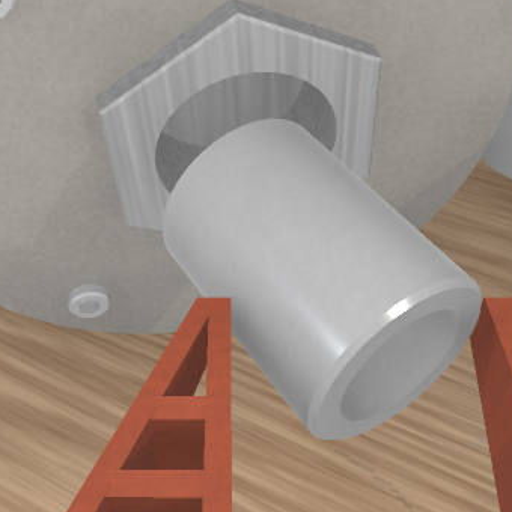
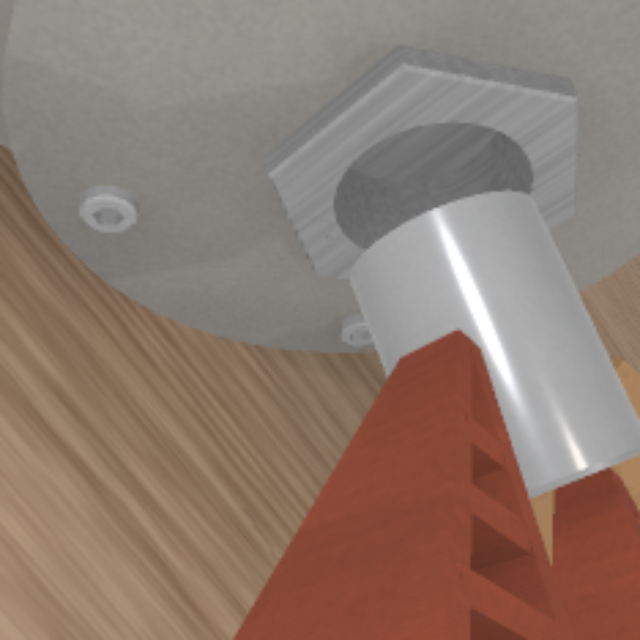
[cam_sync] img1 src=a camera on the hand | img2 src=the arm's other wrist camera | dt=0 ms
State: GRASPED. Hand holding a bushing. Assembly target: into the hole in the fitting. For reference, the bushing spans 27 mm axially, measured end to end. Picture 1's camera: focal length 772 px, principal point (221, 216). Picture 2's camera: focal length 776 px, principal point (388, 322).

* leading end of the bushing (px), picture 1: (242, 196)
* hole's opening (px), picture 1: (247, 148)
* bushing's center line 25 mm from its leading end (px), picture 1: (385, 350)
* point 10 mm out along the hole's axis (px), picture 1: (266, 205)
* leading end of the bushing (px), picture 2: (442, 245)
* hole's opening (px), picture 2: (433, 198)
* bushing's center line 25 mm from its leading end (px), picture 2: (539, 469)
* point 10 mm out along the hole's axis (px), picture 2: (449, 267)
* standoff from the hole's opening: 9.1 mm
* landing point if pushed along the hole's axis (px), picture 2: (428, 182)
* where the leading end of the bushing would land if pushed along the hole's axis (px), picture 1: (225, 144)

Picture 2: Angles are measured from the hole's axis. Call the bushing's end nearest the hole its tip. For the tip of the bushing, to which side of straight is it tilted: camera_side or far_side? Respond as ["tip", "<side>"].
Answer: ["tip", "camera_side"]

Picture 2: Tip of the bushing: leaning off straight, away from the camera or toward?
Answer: Toward

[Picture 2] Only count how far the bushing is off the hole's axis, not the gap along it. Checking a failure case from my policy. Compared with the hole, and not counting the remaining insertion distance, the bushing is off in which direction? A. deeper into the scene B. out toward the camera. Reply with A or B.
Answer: B
